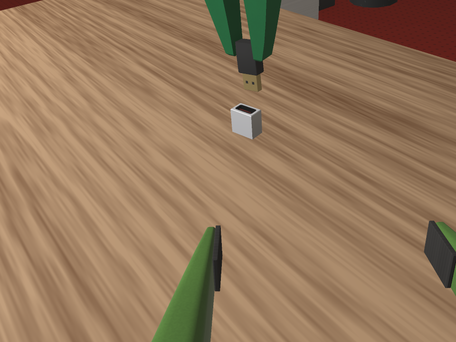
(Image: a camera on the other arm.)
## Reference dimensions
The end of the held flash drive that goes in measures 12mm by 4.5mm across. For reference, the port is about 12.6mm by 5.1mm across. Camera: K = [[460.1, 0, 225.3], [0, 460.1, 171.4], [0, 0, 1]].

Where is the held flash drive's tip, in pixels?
[253, 89]

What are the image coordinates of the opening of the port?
[245, 109]

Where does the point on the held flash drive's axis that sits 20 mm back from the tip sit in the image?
[249, 60]

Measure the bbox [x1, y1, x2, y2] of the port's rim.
[236, 105, 255, 113]

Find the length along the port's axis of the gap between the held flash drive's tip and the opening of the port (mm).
11.3

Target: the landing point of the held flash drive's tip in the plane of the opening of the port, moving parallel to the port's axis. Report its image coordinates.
[253, 104]

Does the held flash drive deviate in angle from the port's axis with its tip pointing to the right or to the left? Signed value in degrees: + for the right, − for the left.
3

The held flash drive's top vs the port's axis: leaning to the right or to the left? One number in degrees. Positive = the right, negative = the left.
-3

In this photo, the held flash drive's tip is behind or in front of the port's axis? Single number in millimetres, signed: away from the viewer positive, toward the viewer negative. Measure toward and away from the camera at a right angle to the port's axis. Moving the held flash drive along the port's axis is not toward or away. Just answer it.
5.8

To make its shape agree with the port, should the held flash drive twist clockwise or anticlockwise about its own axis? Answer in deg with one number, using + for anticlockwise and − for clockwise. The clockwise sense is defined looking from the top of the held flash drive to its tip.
-1

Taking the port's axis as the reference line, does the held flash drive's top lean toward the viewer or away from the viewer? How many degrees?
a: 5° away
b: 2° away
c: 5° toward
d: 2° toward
a

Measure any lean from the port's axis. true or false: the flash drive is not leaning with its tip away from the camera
true
